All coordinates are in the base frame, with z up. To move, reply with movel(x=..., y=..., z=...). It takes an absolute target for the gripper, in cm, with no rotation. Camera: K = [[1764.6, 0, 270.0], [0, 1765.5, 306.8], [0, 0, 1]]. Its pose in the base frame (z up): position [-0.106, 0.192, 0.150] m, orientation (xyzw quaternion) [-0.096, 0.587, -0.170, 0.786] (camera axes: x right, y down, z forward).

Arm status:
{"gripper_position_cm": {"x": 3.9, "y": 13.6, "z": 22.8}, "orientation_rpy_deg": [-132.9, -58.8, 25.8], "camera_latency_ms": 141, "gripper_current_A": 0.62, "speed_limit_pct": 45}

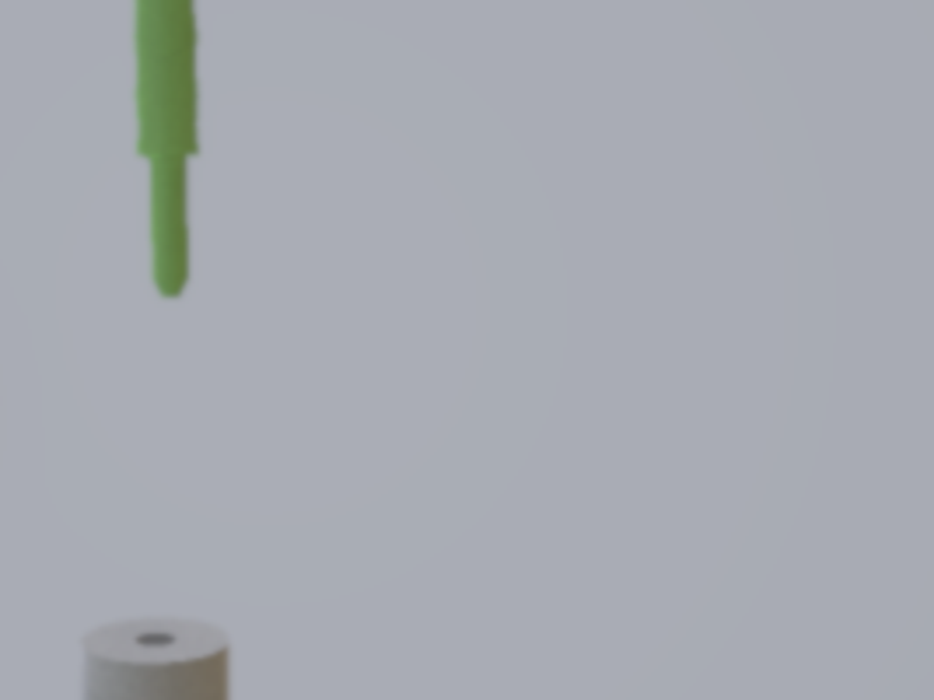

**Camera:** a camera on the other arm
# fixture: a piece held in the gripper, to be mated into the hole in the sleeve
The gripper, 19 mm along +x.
movel(x=5.8, y=13.6, z=22.8)
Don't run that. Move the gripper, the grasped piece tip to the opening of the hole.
movel(x=4.9, y=16.7, z=22.0)
